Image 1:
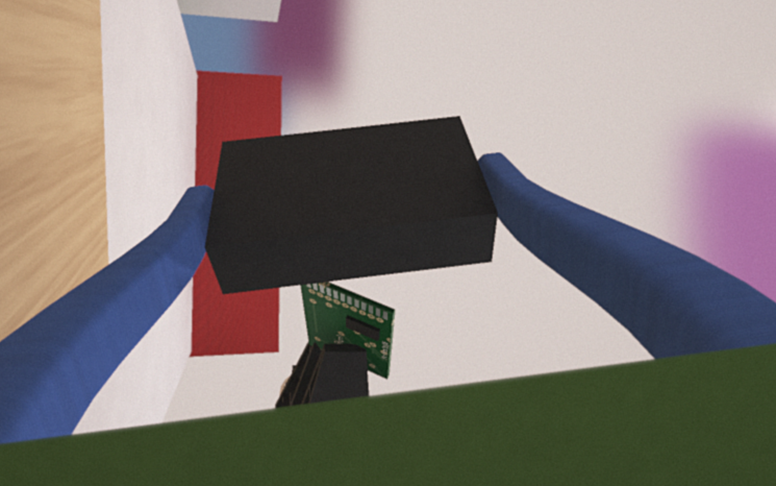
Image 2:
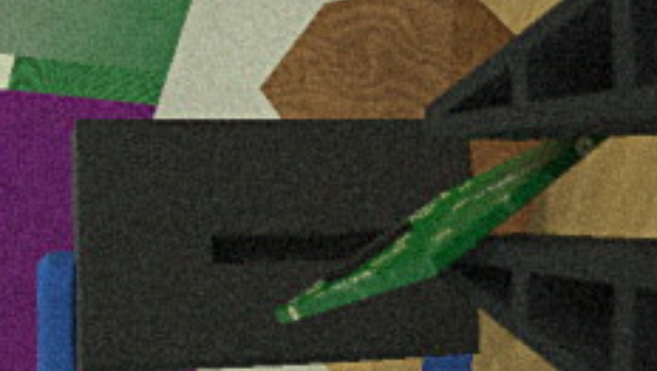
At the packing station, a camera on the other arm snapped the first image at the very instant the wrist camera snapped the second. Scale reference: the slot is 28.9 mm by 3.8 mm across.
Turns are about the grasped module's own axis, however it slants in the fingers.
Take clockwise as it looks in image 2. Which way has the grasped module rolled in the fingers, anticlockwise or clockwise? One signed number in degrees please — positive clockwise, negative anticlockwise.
-31.0
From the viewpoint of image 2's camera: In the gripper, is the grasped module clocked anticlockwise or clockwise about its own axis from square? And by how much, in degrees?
Anticlockwise, 31.0°
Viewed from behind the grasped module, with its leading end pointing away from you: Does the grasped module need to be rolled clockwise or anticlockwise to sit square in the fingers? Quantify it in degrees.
Clockwise, 31.0°
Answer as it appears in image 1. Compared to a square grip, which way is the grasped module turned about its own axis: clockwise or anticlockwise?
Clockwise
